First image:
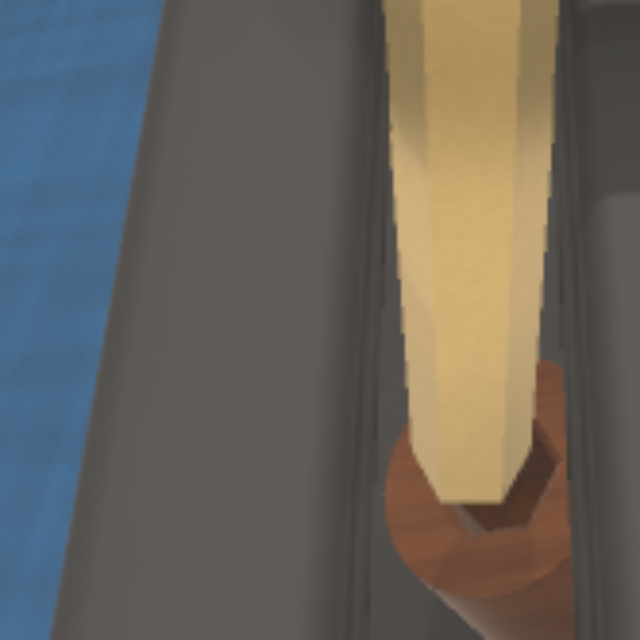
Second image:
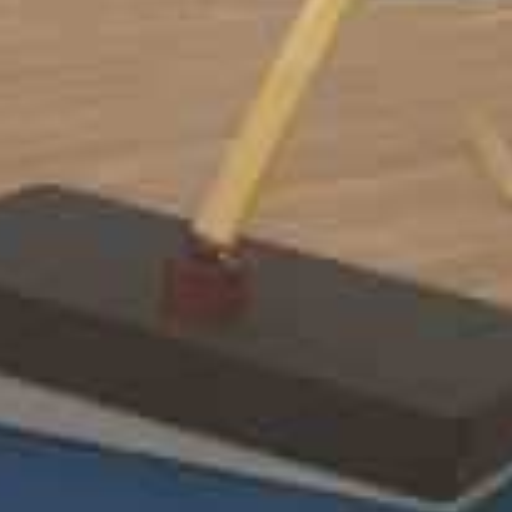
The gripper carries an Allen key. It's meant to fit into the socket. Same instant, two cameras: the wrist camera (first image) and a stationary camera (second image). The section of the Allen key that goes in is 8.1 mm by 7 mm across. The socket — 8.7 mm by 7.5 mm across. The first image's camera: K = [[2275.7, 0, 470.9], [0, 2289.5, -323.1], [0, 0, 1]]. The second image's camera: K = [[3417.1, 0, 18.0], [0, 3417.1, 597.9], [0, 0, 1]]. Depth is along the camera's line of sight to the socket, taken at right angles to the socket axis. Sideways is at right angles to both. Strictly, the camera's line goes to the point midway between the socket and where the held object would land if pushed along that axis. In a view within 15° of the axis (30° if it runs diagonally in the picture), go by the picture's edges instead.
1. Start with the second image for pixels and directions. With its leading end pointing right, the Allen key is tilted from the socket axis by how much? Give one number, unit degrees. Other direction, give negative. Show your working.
Leading end at [211, 240]
30 mm back along its center line: [285, 92]
If it were straight, that would be at [236, 79]
The difference has a component of 50.9 px right
At about 5.56 px/mm, that's 50.9 / 5.56 = 9.2 mm
Its tail end leans asin(9.2 / 30) = 18° that way, so its leading end points left
=> -18

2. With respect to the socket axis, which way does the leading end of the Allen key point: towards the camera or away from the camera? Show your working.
If it were straight, the Allen key would be seen about 75° from end-on
It's seen about 94° from end-on
Its tail end leans 94 - 75 = 19° away from the camera, so its leading end points towards the camera
=> towards
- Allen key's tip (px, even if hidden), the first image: [471, 452]
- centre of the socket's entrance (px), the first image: [495, 472]
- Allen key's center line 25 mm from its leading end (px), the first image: [471, 323]
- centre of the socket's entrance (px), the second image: [208, 258]
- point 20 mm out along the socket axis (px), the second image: [225, 152]
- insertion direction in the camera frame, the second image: [-0.13, 0.92, 0.36]
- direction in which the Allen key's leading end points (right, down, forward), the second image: [-0.45, 0.89, 0.05]
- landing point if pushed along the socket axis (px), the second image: [208, 258]
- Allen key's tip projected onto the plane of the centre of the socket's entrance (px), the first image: [492, 473]

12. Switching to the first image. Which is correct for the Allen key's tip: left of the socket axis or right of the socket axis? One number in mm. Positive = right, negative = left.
-0.2

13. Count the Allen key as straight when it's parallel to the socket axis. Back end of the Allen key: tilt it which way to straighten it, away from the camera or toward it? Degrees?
Away from the camera, 23°
